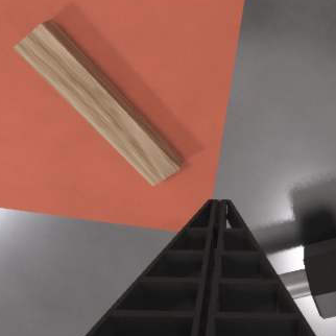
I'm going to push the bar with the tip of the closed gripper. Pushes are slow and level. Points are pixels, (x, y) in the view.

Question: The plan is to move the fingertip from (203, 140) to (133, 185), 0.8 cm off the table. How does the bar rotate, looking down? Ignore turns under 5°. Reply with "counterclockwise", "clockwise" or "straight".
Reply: clockwise
